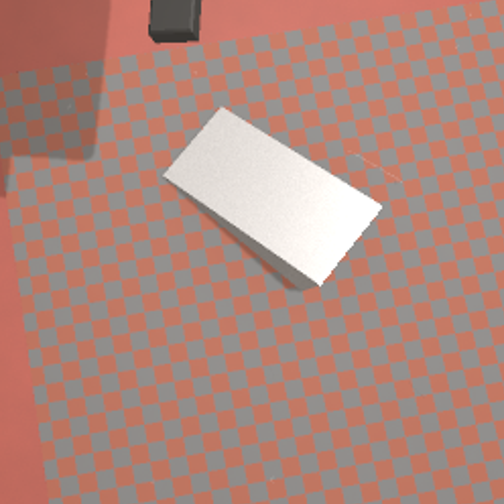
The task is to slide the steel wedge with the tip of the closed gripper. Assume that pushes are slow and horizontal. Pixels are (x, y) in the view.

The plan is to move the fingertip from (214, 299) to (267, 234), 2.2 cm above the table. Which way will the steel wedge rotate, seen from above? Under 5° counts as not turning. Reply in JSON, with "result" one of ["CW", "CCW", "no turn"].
{"result": "no turn"}
